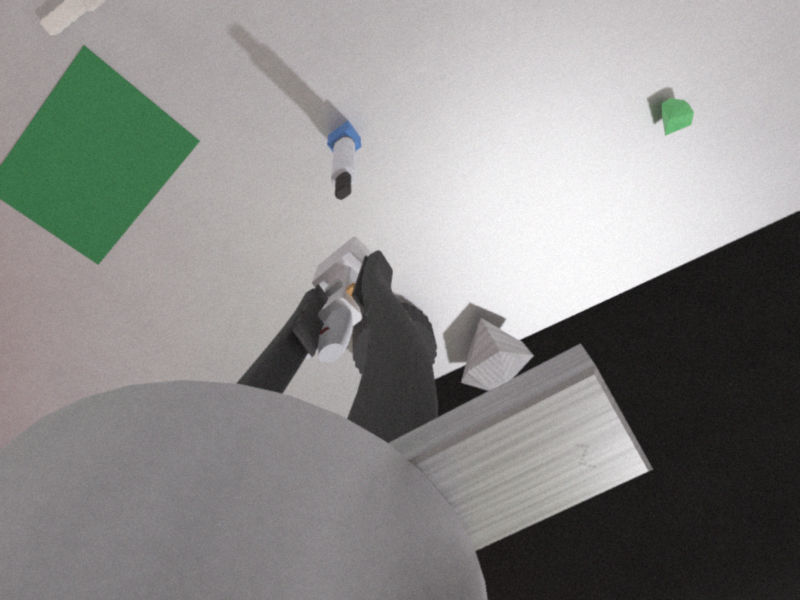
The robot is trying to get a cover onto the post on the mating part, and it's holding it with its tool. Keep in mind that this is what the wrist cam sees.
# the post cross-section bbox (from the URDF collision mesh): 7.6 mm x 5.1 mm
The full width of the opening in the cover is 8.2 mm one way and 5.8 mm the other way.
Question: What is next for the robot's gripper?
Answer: Tilt the cover's tail end 7 degrees to the right and 3 degrees toward the viewer, pivoting on its leading end. Twist it 8 degrees clockwise, as seen from its tail end. Move the cover 3.4 mm to the left and 5.7 mm toward the viewer. Then push it straight on.
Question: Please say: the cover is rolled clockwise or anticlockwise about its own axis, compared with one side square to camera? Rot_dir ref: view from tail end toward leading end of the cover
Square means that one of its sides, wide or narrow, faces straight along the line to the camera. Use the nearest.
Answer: Clockwise
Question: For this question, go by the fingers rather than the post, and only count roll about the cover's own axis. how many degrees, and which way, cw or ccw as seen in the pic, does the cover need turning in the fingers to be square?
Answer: 10° cw
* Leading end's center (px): (351, 266)
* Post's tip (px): (343, 193)
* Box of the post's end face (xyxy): [336, 187, 349, 198]
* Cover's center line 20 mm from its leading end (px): (344, 298)
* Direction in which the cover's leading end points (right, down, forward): [0.04, -0.53, 0.85]
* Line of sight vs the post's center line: 18 degrees
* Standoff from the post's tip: 58.8 mm
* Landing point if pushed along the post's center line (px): (351, 206)
